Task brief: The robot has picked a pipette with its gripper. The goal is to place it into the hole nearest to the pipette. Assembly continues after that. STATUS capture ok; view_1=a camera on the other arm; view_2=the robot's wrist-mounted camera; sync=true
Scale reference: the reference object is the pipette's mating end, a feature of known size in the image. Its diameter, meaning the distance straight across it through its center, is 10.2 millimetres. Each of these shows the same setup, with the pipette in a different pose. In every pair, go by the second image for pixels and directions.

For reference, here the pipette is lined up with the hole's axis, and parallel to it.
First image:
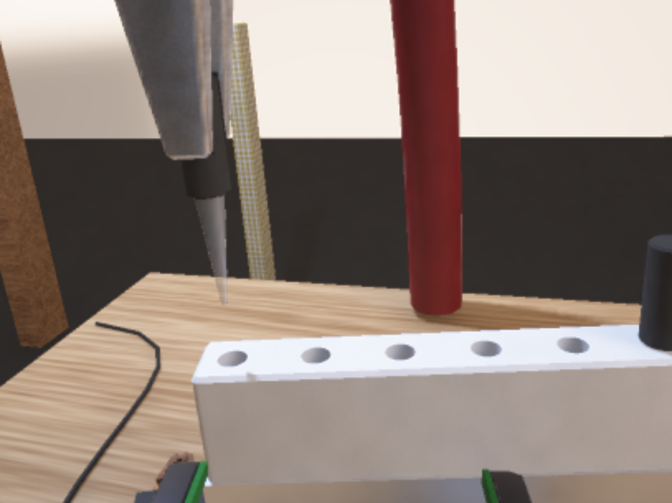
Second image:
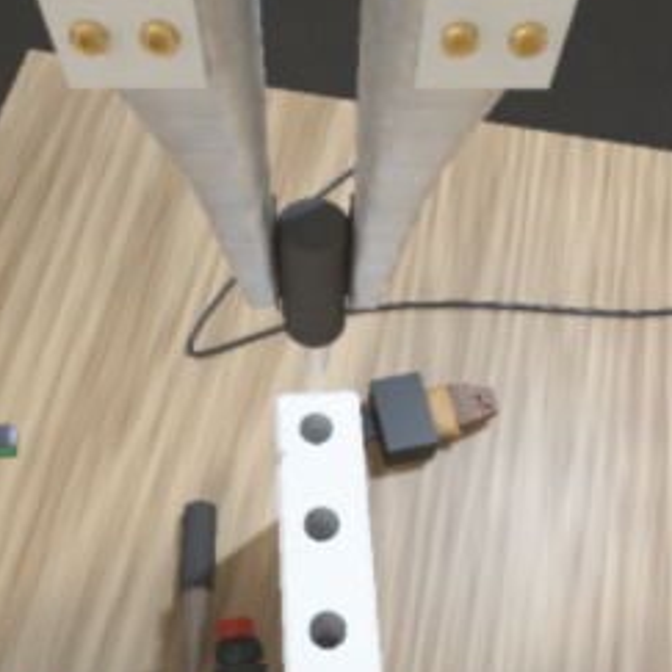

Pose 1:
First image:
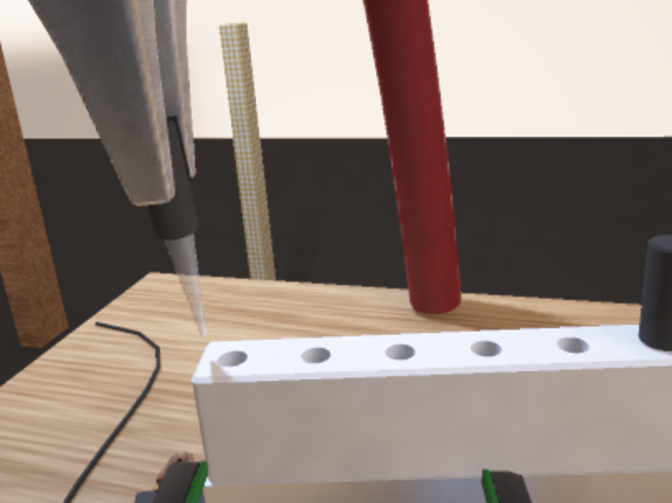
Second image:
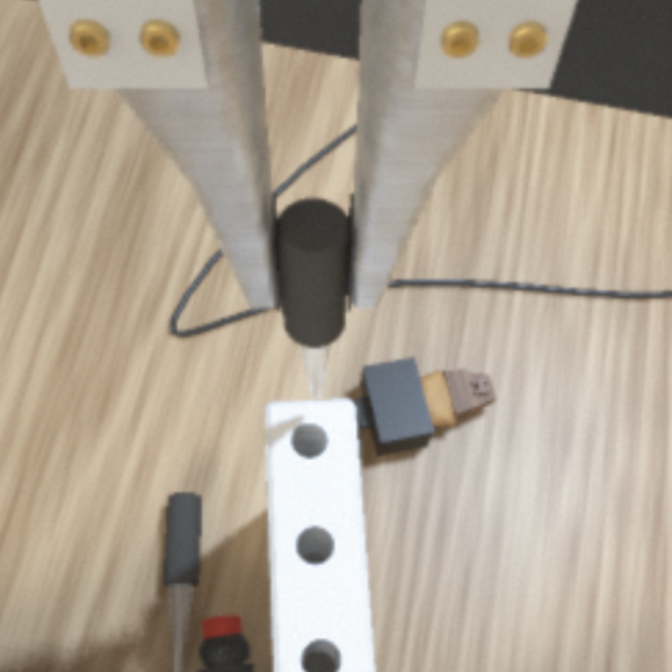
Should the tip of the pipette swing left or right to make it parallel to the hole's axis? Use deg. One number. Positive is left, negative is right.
1.5
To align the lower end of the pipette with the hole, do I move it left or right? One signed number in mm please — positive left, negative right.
1.2
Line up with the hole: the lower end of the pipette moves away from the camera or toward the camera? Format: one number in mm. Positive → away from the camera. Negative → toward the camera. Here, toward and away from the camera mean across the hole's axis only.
-10.2
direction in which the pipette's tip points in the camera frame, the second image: [-0.03, 0.40, 0.91]

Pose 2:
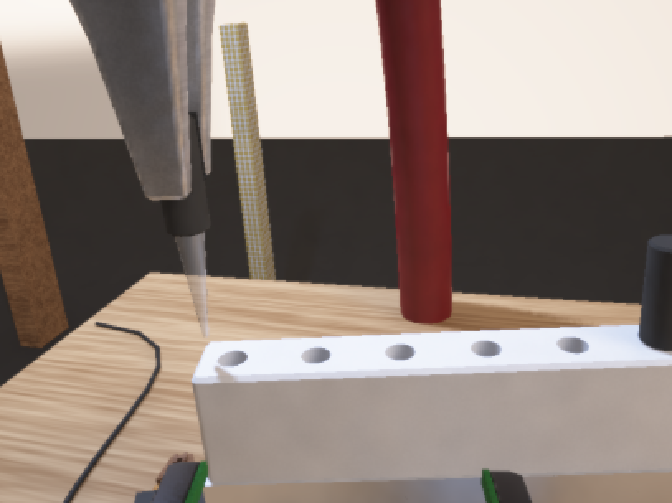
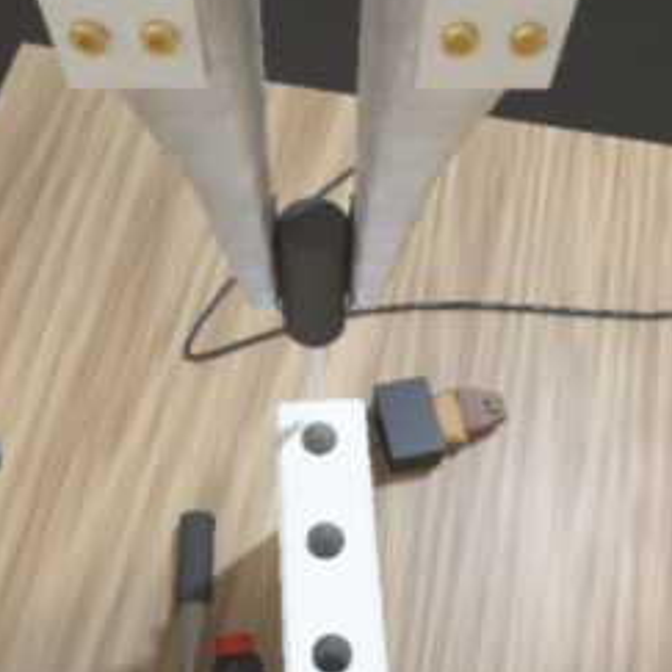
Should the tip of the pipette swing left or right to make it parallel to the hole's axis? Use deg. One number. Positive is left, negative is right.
0.0
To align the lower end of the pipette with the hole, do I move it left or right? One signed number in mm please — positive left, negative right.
-0.9
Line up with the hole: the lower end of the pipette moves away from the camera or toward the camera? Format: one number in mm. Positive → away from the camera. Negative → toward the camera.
-8.3
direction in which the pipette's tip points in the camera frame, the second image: [-0.03, 0.41, 0.91]
